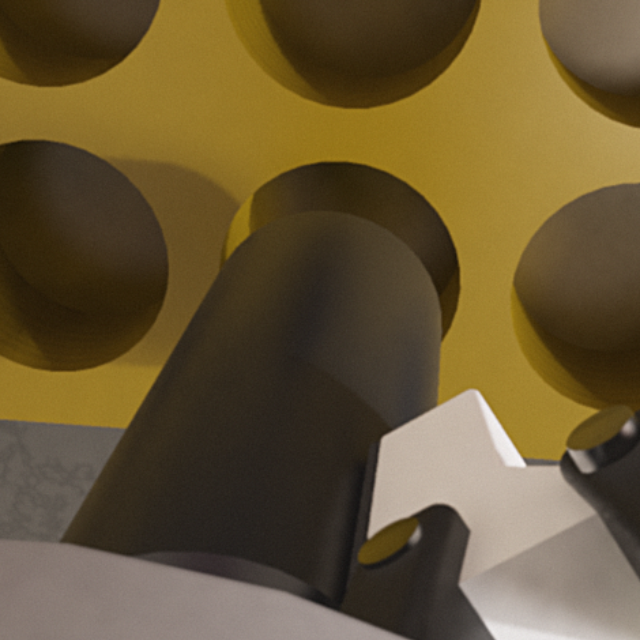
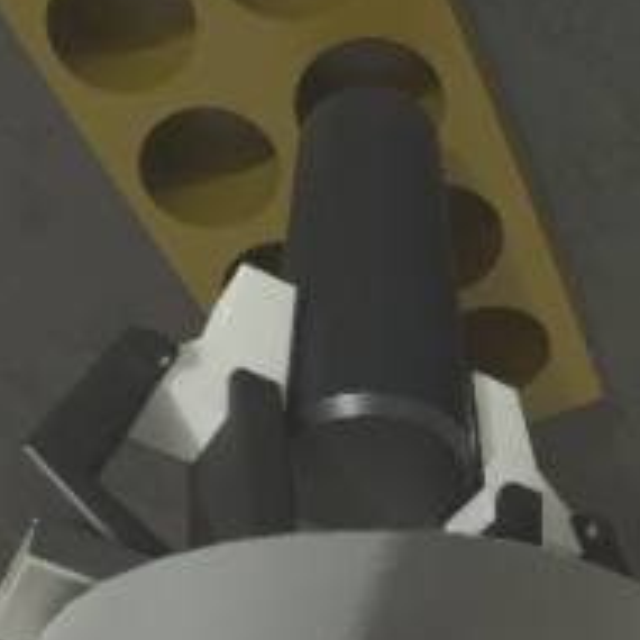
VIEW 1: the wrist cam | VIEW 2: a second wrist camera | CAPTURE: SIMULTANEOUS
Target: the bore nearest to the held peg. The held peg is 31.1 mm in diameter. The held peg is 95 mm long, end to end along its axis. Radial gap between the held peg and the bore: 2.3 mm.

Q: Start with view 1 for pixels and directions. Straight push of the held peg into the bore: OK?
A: Yes. It's lined up and straight, so push it straight in.
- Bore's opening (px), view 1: (339, 280)
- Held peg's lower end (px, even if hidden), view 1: (326, 319)
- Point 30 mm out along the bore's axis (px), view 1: (316, 352)
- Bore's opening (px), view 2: (369, 106)
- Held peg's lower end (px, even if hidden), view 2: (369, 144)
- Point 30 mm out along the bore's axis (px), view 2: (371, 173)
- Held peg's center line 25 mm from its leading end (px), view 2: (369, 207)
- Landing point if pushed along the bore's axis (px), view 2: (368, 106)
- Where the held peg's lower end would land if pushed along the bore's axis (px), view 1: (340, 279)
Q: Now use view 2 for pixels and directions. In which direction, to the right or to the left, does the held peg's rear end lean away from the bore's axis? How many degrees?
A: 1° left
